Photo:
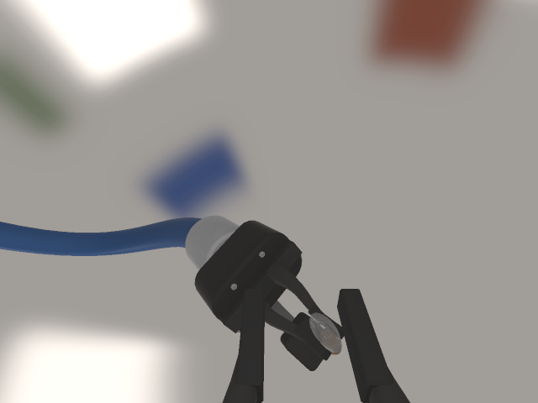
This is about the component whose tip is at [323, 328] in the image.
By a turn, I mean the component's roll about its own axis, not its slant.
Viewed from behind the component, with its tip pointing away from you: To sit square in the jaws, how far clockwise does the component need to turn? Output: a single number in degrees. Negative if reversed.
11
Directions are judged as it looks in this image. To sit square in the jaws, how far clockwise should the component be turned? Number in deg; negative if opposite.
-11
